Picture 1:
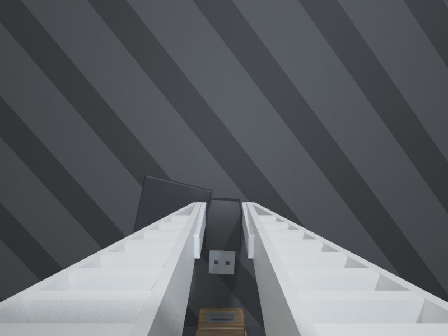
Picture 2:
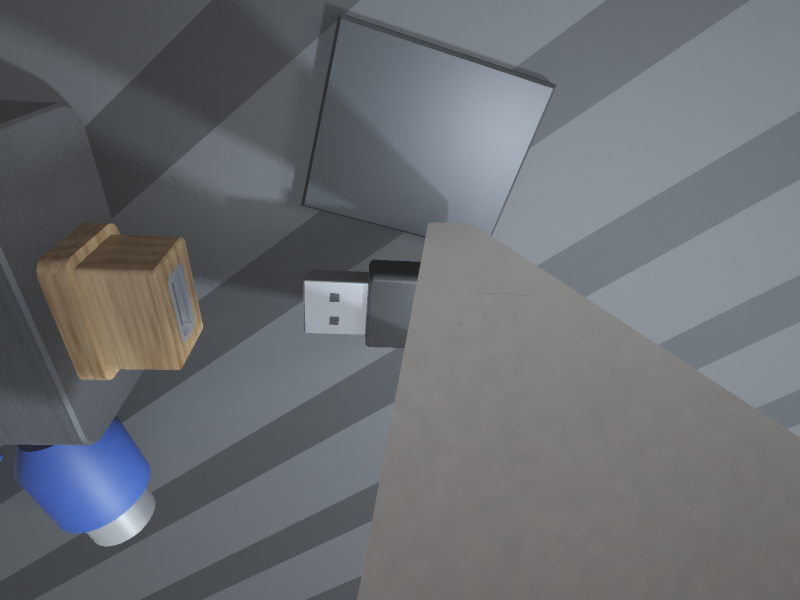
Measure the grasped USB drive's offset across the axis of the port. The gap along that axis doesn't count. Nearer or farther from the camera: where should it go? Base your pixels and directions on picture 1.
nearer

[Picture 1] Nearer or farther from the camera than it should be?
farther

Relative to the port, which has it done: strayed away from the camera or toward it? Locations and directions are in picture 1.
away

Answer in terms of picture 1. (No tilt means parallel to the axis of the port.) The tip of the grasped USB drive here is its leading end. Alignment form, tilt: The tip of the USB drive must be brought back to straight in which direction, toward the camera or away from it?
The tip must be brought back 3° away from the camera.

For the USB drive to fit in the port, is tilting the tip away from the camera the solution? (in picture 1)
Yes

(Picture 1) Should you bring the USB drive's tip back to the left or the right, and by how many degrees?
The right, 3°

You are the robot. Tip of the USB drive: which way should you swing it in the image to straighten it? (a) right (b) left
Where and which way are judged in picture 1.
a
